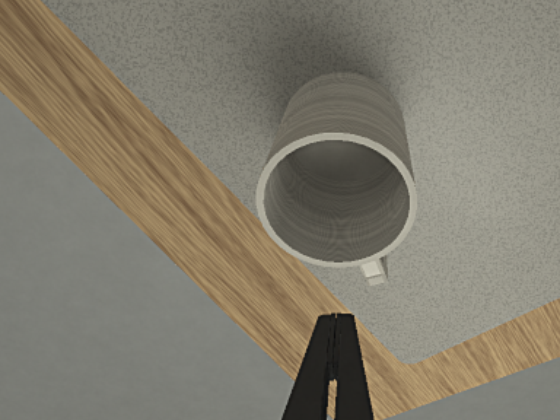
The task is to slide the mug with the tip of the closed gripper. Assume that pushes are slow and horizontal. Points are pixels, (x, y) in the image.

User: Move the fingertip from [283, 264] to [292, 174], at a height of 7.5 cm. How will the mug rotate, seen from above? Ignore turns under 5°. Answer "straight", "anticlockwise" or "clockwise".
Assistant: clockwise
